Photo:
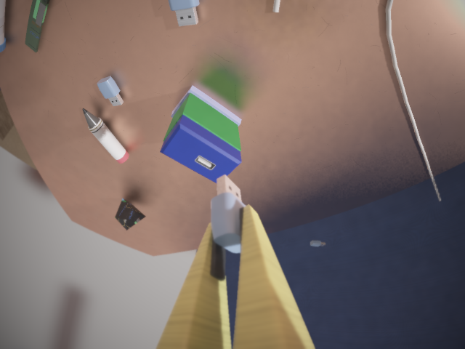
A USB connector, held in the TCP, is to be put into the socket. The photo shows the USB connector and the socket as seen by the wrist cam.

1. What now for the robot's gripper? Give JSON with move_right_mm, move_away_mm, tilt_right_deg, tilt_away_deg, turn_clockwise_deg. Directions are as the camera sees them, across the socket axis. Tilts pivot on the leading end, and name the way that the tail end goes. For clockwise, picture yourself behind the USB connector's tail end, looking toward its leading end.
{"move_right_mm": -12.4, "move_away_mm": 18.7, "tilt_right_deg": -2, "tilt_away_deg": -2, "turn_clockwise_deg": -16}
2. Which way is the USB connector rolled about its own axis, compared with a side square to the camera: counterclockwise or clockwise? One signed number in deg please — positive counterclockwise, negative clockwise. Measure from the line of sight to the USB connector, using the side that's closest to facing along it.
31
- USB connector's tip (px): (228, 184)
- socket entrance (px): (205, 163)
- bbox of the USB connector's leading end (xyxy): [216, 174, 240, 193]
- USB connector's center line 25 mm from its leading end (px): (233, 232)
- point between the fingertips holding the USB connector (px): (232, 217)
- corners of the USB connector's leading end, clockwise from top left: (216, 178), (224, 174), (240, 189), (232, 193)
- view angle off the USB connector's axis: 46 deg
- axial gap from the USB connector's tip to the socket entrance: 38.3 mm
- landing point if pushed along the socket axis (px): (226, 138)
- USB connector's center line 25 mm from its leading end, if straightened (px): (230, 231)
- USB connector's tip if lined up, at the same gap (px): (201, 210)
